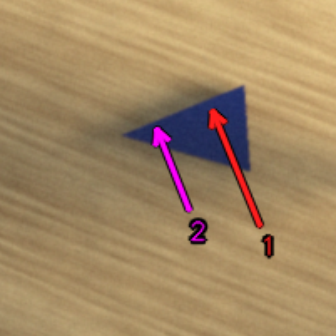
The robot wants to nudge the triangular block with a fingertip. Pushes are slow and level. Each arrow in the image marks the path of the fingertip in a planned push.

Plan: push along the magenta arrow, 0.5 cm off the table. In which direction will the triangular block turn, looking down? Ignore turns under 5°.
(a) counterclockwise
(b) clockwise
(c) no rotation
b
